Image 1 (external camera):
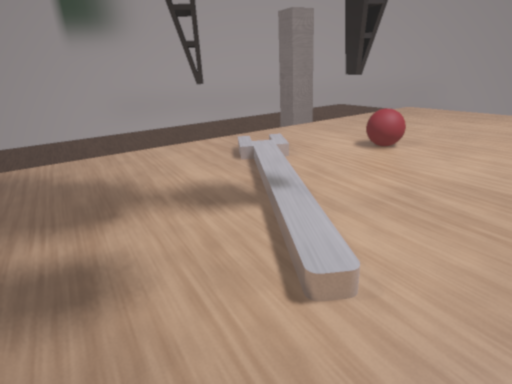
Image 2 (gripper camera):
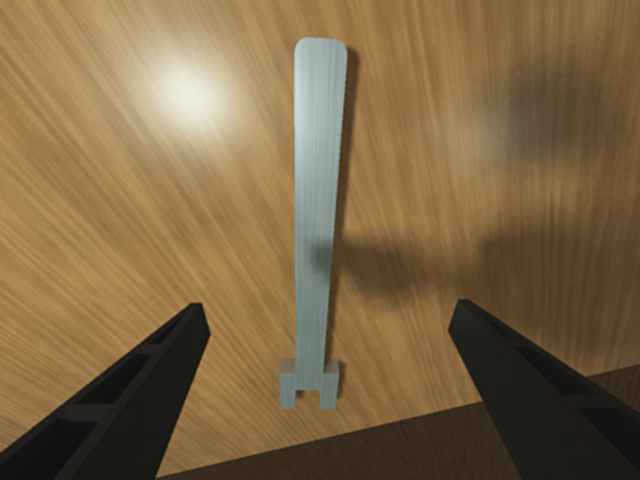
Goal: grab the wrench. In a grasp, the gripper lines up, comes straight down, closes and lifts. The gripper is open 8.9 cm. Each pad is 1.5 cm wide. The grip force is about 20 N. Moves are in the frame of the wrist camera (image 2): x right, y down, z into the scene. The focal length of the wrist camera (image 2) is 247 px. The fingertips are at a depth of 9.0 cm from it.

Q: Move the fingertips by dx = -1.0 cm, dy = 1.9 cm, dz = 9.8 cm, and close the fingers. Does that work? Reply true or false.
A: true

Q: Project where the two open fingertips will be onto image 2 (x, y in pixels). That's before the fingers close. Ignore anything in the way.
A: [253, 303] and [370, 301]

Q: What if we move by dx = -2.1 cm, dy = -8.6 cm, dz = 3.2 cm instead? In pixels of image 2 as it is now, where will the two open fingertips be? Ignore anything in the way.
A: [193, 120] and [375, 120]

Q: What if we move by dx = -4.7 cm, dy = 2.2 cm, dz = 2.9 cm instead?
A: [136, 346] and [323, 343]

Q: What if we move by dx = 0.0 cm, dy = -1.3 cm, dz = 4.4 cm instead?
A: [244, 267] and [409, 266]

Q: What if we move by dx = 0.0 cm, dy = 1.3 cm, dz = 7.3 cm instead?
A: [257, 302] and [393, 301]
